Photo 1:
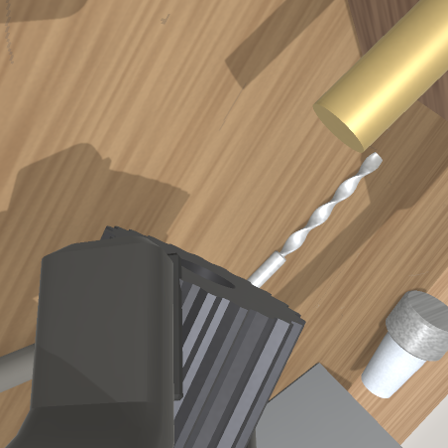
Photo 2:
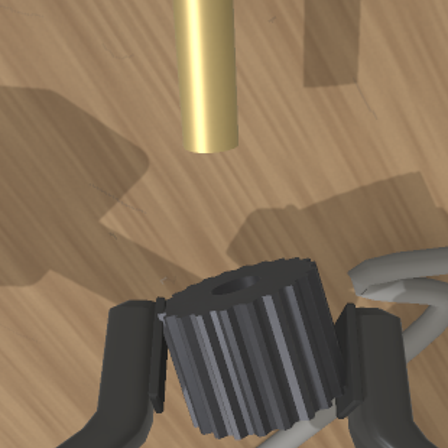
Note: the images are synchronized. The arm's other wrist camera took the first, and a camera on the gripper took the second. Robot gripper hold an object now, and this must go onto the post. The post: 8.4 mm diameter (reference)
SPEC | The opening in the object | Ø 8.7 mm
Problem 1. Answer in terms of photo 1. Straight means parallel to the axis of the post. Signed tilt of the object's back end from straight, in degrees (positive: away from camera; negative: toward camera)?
+7°
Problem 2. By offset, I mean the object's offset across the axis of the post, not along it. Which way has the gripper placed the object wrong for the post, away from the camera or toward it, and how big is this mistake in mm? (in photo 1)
Away from the camera, 2 mm.
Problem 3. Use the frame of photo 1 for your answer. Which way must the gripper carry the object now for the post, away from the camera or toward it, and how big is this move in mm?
Toward the camera, 2 mm.
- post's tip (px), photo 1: (337, 128)
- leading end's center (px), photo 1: (204, 272)
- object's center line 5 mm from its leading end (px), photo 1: (187, 308)
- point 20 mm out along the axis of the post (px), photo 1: (220, 242)
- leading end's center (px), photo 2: (235, 285)
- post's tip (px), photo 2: (211, 145)
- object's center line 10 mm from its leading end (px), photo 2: (252, 341)
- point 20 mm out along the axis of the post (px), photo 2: (217, 263)
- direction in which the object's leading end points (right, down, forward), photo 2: [-0.29, -0.95, -0.10]
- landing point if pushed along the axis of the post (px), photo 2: (229, 144)
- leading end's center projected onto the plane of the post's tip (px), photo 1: (342, 138)
